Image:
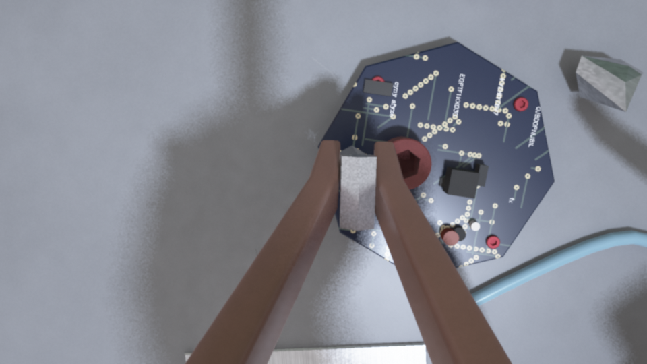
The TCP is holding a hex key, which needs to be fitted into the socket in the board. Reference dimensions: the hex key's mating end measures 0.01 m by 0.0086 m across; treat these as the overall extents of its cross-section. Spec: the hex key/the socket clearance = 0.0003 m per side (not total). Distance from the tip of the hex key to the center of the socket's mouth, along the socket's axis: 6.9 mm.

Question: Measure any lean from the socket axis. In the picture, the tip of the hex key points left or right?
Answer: left
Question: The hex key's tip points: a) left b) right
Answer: a
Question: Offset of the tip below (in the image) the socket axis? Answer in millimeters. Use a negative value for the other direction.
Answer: -2.0
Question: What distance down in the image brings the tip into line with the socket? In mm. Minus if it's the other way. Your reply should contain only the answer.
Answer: 2.0
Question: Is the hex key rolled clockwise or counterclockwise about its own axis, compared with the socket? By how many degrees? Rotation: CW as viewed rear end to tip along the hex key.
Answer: Counterclockwise, 7 deg
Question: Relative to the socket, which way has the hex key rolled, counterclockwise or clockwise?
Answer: Counterclockwise
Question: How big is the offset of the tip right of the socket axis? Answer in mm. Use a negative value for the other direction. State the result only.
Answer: -18.9
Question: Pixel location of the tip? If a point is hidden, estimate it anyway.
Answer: (351, 160)
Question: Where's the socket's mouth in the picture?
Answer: (405, 164)
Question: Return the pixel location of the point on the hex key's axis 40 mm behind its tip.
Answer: (358, 176)
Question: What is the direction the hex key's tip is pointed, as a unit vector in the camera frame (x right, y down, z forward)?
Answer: [0.01, -0.14, 0.99]
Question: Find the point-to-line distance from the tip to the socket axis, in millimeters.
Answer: 19.0 mm
